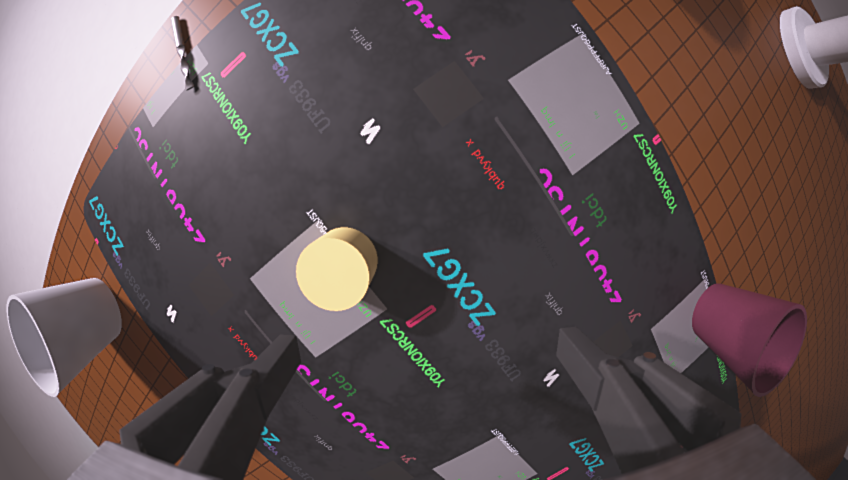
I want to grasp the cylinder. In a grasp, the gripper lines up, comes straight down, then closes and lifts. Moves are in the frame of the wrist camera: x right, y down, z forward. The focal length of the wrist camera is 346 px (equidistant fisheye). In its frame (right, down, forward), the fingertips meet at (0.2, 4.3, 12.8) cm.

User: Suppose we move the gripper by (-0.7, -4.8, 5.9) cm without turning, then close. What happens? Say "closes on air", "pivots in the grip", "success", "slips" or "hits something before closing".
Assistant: hits something before closing
